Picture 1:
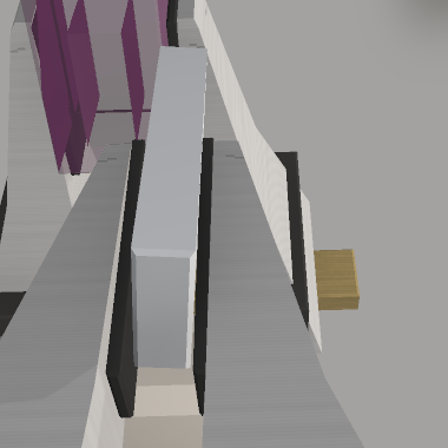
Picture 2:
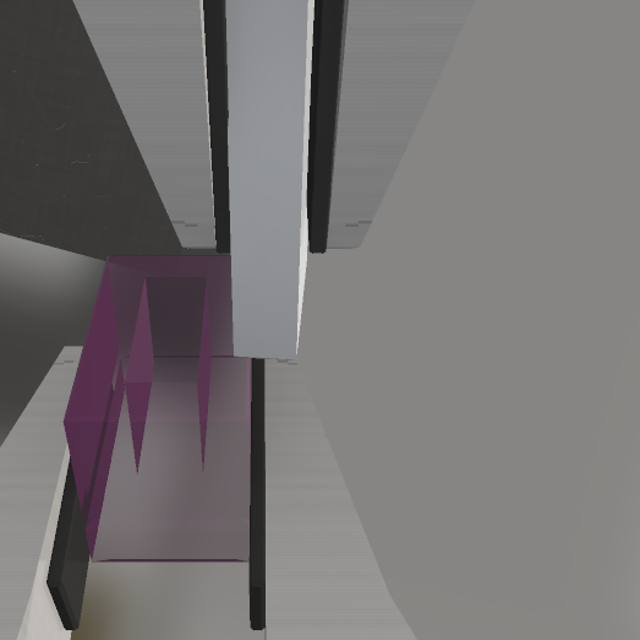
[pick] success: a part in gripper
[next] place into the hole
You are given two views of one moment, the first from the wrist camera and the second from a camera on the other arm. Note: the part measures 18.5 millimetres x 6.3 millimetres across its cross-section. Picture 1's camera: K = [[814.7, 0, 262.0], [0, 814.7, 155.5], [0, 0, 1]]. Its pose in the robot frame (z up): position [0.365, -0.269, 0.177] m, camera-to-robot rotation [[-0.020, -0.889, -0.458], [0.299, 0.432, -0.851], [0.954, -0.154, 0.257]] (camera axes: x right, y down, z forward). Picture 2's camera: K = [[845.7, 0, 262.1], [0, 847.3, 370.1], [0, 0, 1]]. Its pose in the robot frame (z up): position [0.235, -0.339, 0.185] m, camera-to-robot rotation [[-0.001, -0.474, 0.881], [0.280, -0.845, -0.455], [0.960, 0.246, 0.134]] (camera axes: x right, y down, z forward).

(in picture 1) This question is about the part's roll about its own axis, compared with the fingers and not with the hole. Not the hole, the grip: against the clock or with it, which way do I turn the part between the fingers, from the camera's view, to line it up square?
against
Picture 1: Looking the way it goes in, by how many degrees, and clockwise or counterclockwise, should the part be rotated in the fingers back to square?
It should be rotated 6° counterclockwise back to square.
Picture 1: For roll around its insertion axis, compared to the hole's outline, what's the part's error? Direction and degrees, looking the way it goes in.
Clockwise 6°
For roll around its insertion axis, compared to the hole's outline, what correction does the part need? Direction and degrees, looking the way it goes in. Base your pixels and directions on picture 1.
Counterclockwise 6°
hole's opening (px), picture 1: (103, 93)
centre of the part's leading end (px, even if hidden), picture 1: (182, 101)
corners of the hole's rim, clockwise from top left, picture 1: (66, 34), (120, 32), (136, 146), (87, 147)
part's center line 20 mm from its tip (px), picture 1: (173, 194)
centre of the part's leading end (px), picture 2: (273, 309)
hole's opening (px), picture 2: (169, 325)
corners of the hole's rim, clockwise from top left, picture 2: (145, 277), (206, 277), (197, 382), (124, 382)
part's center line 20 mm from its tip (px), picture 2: (274, 134)
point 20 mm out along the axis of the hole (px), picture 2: (154, 157)
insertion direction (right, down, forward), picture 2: [0.00, 0.77, 0.64]
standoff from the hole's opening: 0.2 cm
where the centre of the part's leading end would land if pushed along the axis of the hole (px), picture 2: (272, 326)
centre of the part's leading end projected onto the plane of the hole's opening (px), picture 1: (183, 92)
